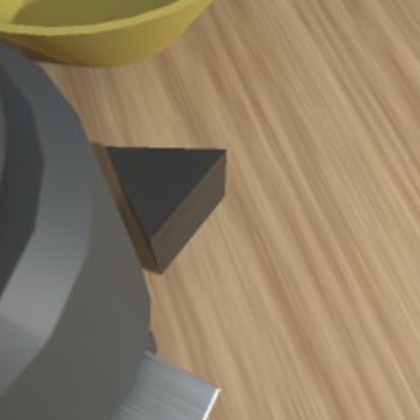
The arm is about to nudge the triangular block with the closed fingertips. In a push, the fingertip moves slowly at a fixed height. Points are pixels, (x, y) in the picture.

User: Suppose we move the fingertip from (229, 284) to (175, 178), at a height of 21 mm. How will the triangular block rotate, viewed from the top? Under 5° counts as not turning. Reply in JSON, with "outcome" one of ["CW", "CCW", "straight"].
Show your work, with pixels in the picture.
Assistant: In the picture, it goes mostly up.
The center of mass is at (165, 200). Projected to the push's height, it's at (164, 196).
The push's line passes right of the center of mass.
Pushing up, right of the center of mass, turns it counterclockwise.
Answer: {"outcome": "CCW"}
